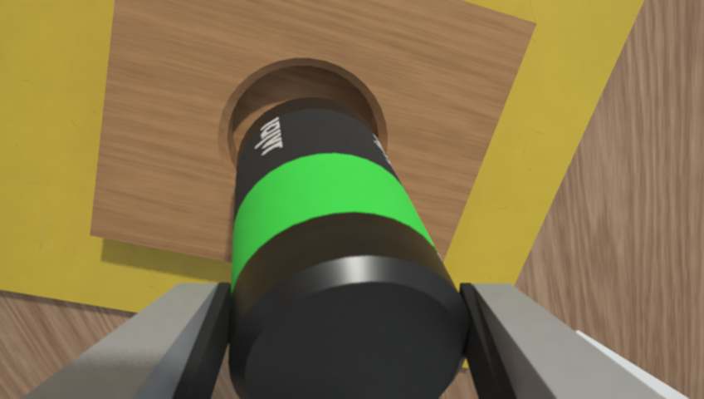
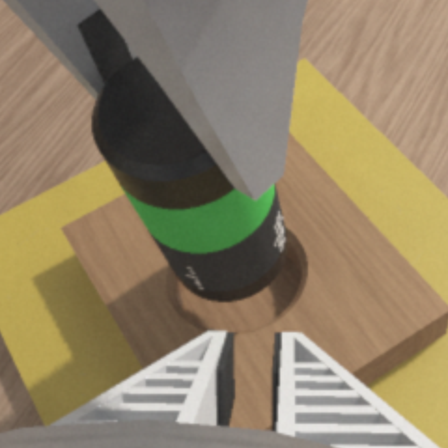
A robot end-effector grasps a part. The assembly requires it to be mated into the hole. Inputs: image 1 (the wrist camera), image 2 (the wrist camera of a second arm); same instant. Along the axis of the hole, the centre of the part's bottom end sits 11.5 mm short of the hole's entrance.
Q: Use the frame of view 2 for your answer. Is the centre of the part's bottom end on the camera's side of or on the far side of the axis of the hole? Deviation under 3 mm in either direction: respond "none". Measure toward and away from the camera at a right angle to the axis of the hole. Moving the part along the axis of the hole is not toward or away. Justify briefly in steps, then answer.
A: View 2: leading end at (230, 251), hole at (236, 271)
View 1: leading end at (309, 162), hole at (304, 144)
Let g be the gap along the axis, d the offset away from view 2's camera, and s the offset to the right in view 2
s ≈ 0.0 mm
In view 2 it looks 5.6 mm out along the axis: 0.57 g + 0.82 d = 5.6
In view 1 it looks 4.0 mm out along the axis: 0.3 g - 0.5 d - 0.81 s = 4.0
Solving: g = 11.5 mm, d = -1.1 mm
Answer: none
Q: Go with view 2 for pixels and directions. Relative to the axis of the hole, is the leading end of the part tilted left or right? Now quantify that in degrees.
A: 3° right
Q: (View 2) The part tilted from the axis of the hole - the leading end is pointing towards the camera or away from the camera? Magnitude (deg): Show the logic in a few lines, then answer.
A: If it were straight, the part would be seen about 36° from end-on
It's seen about 30° from end-on
Its back end leans 36 - 30 = 6° towards the camera, so its leading end points away from the camera
Answer: 6° away
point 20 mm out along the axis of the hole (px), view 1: (305, 174)
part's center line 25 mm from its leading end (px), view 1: (323, 223)
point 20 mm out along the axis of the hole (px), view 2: (223, 228)
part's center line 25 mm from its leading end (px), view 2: (210, 201)
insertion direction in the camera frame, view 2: [0.09, 0.49, 0.87]
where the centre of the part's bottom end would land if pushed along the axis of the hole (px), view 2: (237, 274)
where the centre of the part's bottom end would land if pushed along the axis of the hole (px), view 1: (308, 146)
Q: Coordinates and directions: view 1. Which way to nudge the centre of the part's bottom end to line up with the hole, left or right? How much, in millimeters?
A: 1.0 mm left
